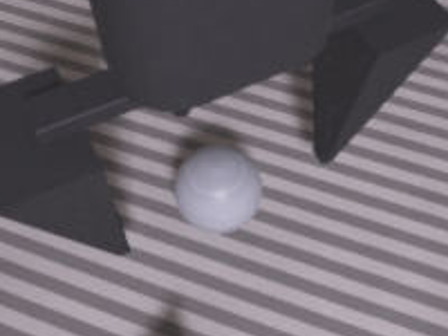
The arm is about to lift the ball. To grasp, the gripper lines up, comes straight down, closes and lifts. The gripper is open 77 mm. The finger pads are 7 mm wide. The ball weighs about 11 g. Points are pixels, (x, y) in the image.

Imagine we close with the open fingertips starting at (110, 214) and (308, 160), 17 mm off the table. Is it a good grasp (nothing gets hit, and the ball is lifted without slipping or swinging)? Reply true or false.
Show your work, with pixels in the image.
Way in: clear.
The fingers overlap it by 16 mm from their tips.
Width at the pads: 32 mm
Once gripped, the pads press on it about 10° from head-on.
Weight: about 11 g
Center of mass: (218, 189), 1 mm horizontally from the middle of where it's gripped
The pads can hold that.
Answer: true
